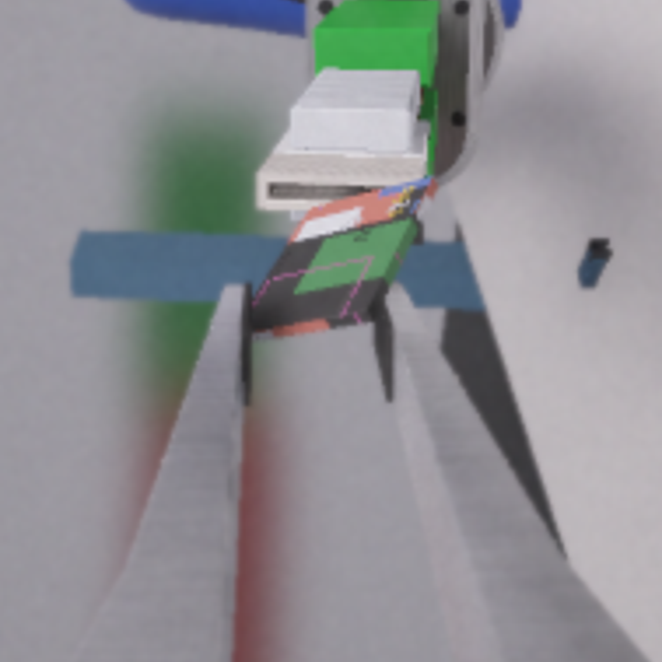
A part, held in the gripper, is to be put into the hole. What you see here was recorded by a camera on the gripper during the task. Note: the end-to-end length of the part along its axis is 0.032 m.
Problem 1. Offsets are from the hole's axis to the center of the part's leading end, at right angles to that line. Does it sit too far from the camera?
No.
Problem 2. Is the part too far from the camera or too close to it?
Too close to the camera, by 5 mm.
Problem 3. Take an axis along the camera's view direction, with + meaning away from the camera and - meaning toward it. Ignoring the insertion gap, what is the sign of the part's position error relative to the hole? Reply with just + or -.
-
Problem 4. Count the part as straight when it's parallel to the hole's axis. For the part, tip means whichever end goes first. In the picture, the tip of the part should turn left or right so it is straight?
left
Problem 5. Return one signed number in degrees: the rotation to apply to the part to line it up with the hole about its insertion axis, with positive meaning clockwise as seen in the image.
25.2
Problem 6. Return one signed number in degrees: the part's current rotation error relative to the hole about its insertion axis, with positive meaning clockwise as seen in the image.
-25.2
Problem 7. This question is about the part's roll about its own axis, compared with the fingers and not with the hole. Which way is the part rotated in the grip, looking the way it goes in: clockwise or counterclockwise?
counterclockwise
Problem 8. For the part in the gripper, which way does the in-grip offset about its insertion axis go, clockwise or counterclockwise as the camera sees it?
counterclockwise
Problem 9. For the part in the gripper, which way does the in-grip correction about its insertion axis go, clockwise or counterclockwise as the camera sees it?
clockwise
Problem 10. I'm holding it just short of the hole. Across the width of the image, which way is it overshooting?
To the right.
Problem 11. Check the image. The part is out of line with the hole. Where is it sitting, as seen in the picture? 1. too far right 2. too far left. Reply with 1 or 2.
1
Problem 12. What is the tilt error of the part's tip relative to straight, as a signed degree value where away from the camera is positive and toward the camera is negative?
-21.7°
